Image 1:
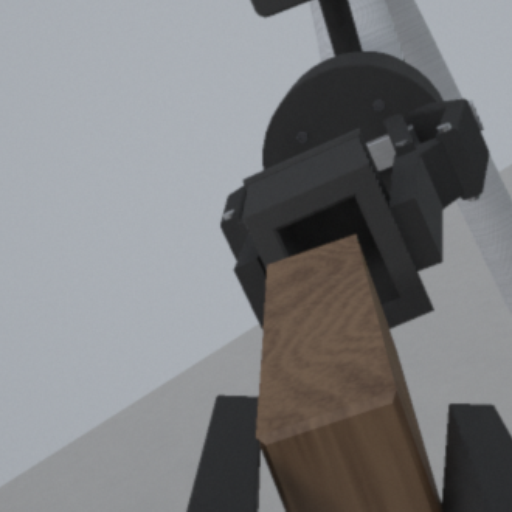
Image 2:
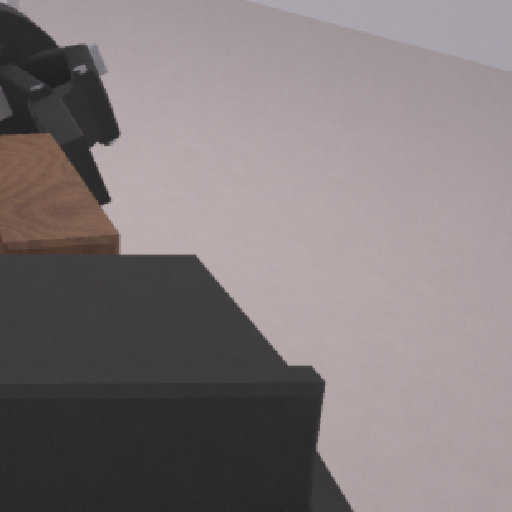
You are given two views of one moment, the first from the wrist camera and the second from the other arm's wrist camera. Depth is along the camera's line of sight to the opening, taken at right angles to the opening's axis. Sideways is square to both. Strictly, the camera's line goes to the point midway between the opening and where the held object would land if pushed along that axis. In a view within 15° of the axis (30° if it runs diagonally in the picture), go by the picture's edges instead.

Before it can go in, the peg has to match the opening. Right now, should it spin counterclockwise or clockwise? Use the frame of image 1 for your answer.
counterclockwise
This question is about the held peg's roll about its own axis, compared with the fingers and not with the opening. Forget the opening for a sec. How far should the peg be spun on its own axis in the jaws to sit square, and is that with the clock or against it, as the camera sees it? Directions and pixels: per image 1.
22 degrees with the clock
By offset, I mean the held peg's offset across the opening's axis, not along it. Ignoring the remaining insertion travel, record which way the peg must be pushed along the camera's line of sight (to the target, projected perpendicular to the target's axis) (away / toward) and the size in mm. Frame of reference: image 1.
Toward, 1.2 mm
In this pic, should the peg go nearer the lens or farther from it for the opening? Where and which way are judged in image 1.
Nearer
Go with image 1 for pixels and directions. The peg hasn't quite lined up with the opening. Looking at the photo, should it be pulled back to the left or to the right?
It should be pulled back to the right.
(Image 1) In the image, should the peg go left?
No
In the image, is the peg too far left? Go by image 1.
Yes
